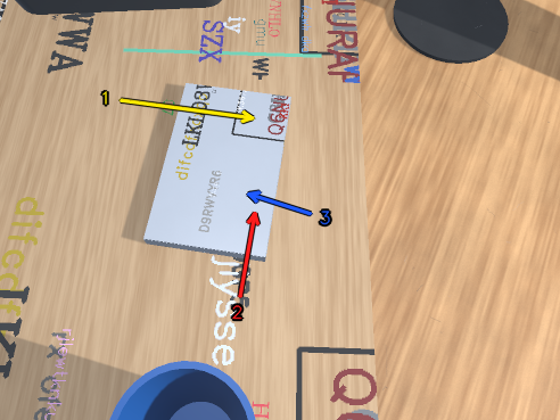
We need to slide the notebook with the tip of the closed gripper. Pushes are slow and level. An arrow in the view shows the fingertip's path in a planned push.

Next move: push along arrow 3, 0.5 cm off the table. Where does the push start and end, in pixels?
From (310, 213) to (249, 194)

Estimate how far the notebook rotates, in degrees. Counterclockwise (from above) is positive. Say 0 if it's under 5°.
-9
